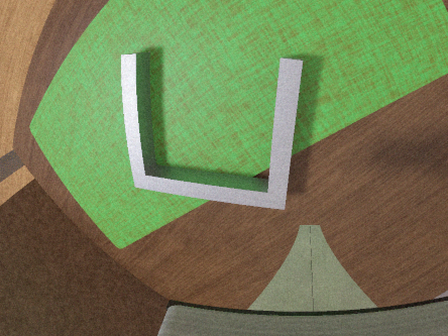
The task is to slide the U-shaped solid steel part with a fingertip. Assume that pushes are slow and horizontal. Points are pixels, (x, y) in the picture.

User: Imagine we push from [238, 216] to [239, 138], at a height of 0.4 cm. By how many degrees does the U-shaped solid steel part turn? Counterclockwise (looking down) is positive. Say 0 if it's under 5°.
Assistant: 24
